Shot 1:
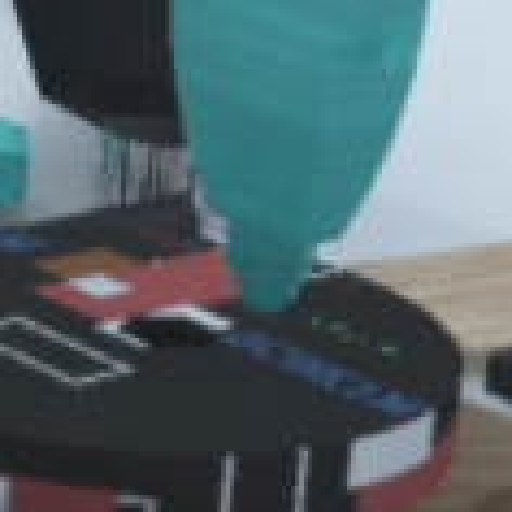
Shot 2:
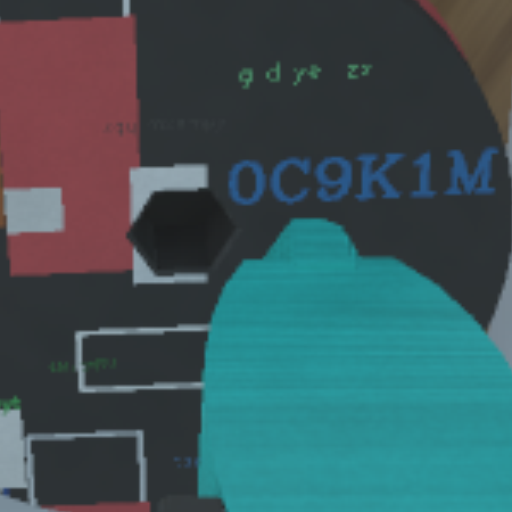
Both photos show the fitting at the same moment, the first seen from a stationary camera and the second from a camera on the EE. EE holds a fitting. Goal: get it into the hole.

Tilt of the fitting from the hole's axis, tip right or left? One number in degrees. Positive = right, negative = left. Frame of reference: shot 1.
0

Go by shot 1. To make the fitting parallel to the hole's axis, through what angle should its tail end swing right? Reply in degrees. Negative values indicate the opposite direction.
0

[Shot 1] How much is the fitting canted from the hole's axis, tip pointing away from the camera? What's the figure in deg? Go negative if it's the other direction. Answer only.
0

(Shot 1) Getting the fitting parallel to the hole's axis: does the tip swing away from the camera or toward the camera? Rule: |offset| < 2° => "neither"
neither

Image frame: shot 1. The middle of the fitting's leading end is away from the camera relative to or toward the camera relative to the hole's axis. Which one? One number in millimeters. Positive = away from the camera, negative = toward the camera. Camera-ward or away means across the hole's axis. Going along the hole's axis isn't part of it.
-6.4

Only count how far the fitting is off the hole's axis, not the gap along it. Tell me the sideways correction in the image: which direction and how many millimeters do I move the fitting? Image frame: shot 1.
Left, 10.9 mm
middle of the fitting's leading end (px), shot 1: (265, 304)
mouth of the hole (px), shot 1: (168, 331)
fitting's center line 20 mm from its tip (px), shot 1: (282, 137)
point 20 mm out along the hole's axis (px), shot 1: (183, 167)
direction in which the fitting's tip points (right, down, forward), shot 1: [-0.08, 0.94, 0.33]
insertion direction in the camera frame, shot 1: [-0.08, 0.94, 0.33]
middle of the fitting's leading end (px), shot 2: (304, 237)
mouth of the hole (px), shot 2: (183, 232)
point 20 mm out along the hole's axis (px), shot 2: (197, 339)
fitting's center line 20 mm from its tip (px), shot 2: (332, 349)
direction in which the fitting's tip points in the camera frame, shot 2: [0.01, -0.52, 0.85]
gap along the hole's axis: 6.6 mm
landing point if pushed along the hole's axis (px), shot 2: (296, 204)
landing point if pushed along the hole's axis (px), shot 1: (259, 358)
